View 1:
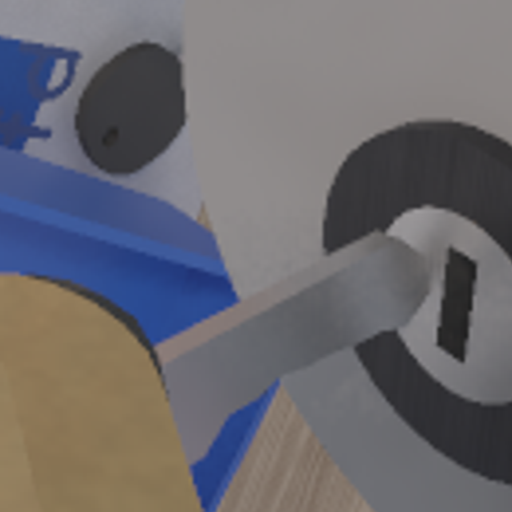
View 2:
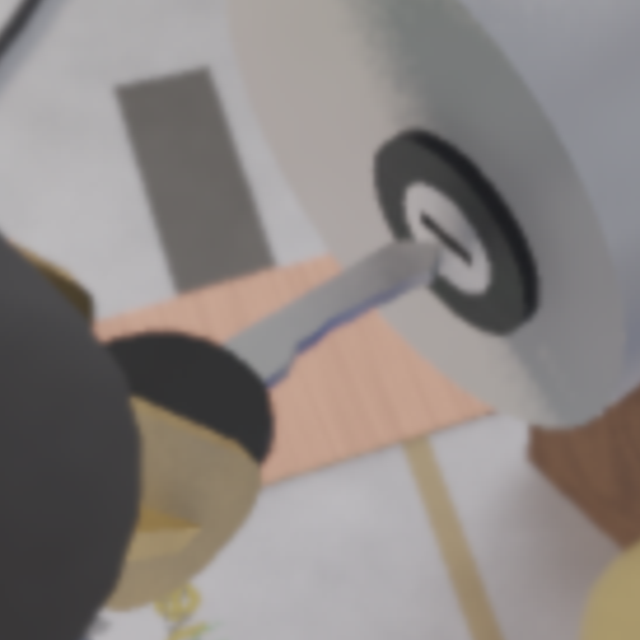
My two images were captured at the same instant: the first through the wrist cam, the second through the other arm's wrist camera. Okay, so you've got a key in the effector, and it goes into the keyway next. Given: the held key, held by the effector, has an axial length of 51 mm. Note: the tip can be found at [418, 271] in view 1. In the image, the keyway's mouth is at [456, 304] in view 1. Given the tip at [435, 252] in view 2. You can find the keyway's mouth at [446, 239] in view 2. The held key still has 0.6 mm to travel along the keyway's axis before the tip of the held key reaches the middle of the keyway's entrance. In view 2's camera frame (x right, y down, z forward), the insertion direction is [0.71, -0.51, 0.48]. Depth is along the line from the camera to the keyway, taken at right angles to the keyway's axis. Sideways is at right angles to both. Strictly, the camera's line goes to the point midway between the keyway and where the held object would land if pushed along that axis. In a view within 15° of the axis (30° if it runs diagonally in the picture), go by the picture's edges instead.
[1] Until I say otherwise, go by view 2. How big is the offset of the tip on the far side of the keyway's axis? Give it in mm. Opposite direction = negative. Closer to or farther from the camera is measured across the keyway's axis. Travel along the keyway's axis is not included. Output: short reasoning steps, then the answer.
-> View 2: tip at [435, 252], keyway at [446, 239]
View 1: tip at [418, 271], keyway at [456, 304]
Let g be the gap along the axis, d the offset away from view 2's camera, and s the offset downward in view 2
s ≈ 0.5 mm
In view 2 it looks 1.9 mm out along the axis: 0.91 g + 0.41 d = 1.9
In view 1 it looks -3.0 mm across the axis (down is positive): -0.98 d + 0.19 s = -3.0
Solving: g = 0.7 mm, d = 3.2 mm
=> 3.2
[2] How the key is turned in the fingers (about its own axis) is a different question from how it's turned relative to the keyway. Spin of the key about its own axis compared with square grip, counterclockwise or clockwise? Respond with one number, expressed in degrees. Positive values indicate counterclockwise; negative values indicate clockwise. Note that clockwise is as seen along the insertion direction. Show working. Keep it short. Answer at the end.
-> Across its tip, its midline runs from [428, 247] to [442, 257]
Square in the fingers, that would run from [428, 245] to [442, 258]
So it's rolled about 13° counterclockwise
=> 13
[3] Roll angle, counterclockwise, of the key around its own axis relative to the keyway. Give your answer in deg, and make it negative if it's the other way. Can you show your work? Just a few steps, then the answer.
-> Across its tip, its midline runs from [428, 247] to [442, 257]
Matched to the keyway, that would run from [428, 245] to [442, 258]
So it's rolled about 11° counterclockwise
=> 11
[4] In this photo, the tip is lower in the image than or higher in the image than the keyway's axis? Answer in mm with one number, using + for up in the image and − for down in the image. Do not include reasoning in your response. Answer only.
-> -0.5
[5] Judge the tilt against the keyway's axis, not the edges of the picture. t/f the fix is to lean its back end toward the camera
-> false
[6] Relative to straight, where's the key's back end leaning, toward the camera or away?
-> It's leaning toward the camera.
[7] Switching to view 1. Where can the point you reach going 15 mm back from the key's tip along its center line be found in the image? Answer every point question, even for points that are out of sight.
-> [274, 351]
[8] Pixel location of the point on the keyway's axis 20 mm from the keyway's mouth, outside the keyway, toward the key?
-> [239, 404]
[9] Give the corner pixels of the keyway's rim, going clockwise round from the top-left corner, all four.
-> [448, 244], [478, 262], [465, 364], [436, 345]
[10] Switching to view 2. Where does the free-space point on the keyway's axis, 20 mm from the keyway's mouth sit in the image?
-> [300, 338]
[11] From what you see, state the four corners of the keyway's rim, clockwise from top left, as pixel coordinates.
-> [421, 209], [472, 254], [472, 269], [421, 223]
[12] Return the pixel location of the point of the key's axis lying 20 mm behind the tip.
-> [289, 340]
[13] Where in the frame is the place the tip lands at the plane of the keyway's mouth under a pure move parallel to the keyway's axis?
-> [439, 249]
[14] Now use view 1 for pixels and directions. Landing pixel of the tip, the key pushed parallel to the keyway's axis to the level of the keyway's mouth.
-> [425, 268]
